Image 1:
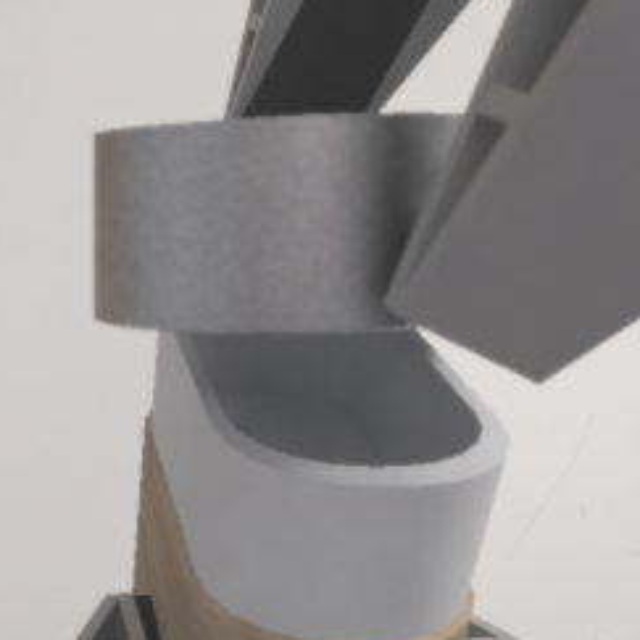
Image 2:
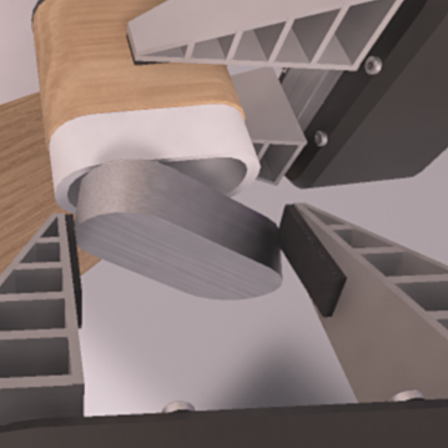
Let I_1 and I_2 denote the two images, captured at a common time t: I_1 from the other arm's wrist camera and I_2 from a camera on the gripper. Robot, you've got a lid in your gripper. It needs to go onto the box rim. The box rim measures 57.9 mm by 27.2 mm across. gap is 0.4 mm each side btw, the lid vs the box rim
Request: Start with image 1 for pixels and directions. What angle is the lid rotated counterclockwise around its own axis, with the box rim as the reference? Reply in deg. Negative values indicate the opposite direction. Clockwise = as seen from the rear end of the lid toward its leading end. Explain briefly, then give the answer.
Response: Across its leading end, its midline runs from (174, 295) to (483, 301)
Matched to the box rim, that would run from (165, 303) to (471, 293)
So it's rolled about 31° clockwise
Final answer: -31
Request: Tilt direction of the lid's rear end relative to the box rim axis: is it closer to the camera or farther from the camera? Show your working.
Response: If it were straight, the lid would be seen about 71° from end-on
It's seen about 85° from end-on
Its rear end leans 85 - 71 = 14° farther from the camera, so its leading end points closer to the camera
Final answer: Farther
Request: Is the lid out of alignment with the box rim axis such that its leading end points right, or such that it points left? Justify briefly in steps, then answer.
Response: Leading end at (318, 298)
10 mm back along its center line: (324, 191)
If it were straight, that would be at (334, 195)
The difference has a component of 10.4 px left
At about 10.95 px/mm, that's 10.4 / 10.95 = 0.9 mm
Its rear end leans asin(0.9 / 10) = 5° that way, so its leading end points right
Final answer: Right
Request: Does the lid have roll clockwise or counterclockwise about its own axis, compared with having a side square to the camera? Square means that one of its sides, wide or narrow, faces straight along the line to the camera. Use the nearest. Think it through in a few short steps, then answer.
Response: Across its leading end, its midline runs from (174, 295) to (483, 301)
Square to the camera, that would run from (164, 299) to (484, 297)
So it's rolled about 15° clockwise
Final answer: Clockwise
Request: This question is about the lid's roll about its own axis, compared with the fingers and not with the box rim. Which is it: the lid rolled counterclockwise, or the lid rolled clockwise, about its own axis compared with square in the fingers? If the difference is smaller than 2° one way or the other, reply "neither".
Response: Clockwise
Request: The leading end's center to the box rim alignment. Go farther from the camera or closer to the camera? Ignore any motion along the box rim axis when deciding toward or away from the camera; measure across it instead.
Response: Farther
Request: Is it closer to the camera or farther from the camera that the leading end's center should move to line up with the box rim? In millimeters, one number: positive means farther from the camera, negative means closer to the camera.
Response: 5.8
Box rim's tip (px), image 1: (310, 353)
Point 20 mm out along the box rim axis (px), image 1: (341, 159)
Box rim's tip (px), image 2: (156, 186)
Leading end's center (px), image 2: (180, 212)
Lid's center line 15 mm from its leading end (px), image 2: (178, 261)
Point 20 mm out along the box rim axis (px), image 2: (171, 249)
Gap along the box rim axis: 8.1 mm
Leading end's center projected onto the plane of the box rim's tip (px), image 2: (174, 187)
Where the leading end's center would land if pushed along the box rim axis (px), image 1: (306, 374)
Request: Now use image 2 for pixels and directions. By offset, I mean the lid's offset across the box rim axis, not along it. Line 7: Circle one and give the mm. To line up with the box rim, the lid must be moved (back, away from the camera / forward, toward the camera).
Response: Forward, toward the camera, 3.4 mm
